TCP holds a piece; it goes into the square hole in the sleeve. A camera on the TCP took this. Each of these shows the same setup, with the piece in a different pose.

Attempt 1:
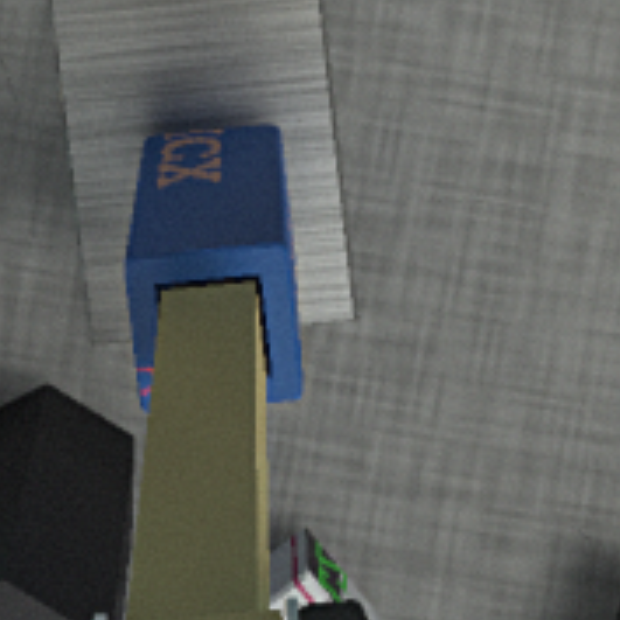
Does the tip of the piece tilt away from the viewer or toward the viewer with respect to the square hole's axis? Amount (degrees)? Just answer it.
0.0°
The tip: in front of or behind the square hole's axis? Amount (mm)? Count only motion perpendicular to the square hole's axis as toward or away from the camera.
0.0 mm
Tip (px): (213, 331)
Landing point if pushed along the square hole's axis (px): (213, 330)

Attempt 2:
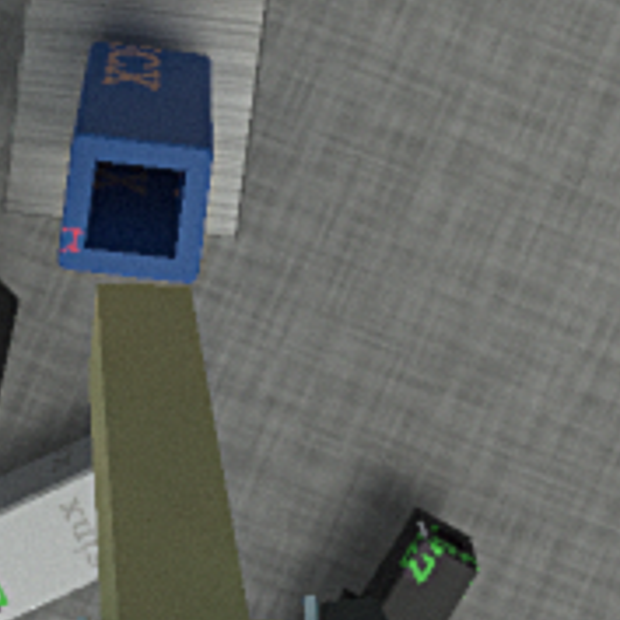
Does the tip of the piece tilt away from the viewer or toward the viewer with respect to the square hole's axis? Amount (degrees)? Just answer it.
0.0°
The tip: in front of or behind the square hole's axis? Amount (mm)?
0.2 mm behind
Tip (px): (139, 329)
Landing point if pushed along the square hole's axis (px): (148, 211)

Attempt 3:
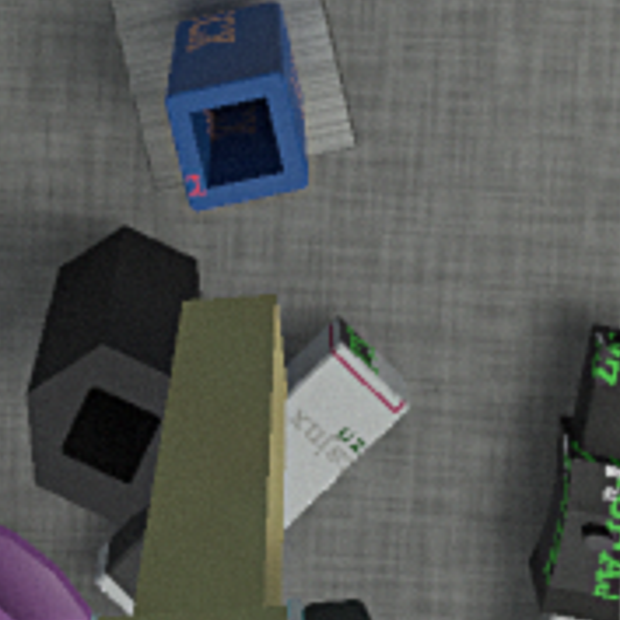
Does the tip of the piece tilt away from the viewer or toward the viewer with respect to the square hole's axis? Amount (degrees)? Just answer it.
1.5° away
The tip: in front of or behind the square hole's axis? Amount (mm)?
2.6 mm in front
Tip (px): (234, 343)
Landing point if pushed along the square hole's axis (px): (241, 127)

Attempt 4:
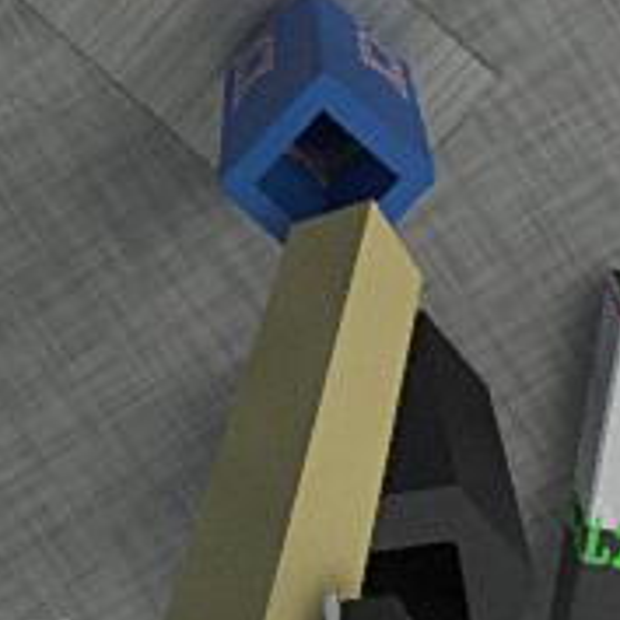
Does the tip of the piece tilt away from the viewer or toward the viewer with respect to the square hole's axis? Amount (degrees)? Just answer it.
13.7° toward
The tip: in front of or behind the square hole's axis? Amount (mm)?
4.7 mm behind
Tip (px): (356, 250)
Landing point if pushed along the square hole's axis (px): (352, 215)

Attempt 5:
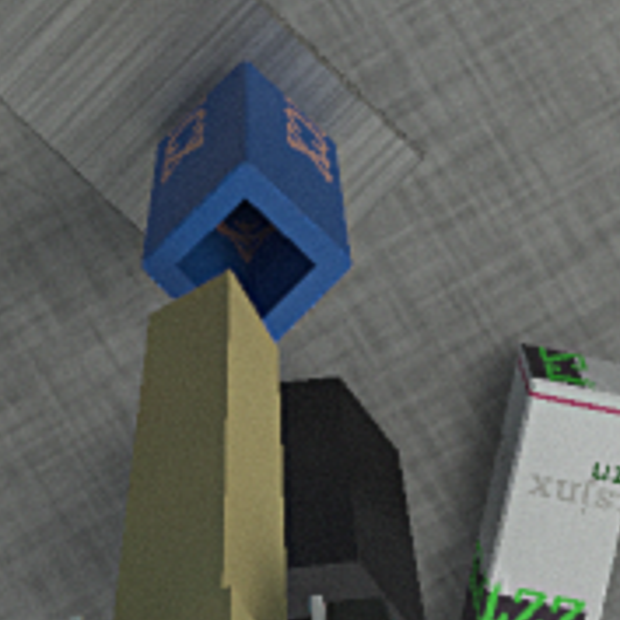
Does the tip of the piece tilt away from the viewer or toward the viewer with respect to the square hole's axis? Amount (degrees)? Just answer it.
0.0°
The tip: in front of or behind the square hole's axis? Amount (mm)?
2.3 mm behind
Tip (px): (213, 331)
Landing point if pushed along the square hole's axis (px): (215, 281)
